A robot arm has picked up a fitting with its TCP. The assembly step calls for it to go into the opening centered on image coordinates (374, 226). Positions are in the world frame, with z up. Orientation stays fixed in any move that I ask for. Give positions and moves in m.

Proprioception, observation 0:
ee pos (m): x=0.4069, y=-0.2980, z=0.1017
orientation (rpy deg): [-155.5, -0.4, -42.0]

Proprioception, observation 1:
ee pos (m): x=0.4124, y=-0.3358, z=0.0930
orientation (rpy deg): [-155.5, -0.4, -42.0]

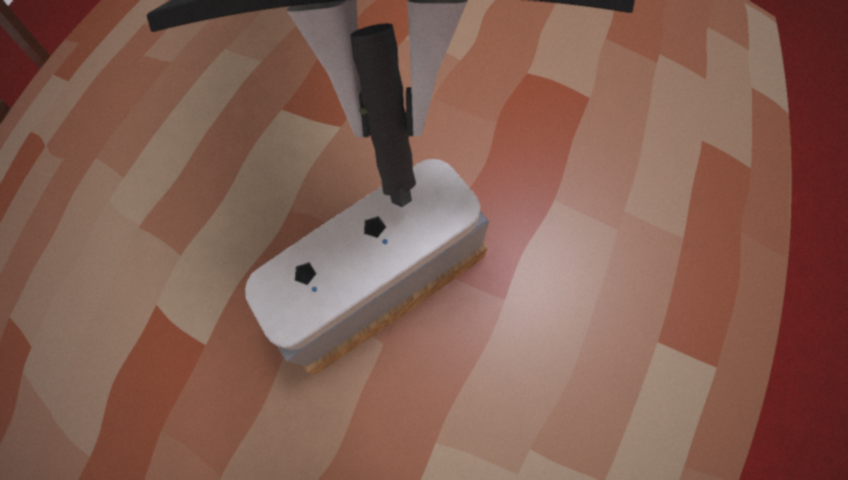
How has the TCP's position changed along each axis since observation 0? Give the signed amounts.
x=0.0055, y=-0.0378, z=-0.0087
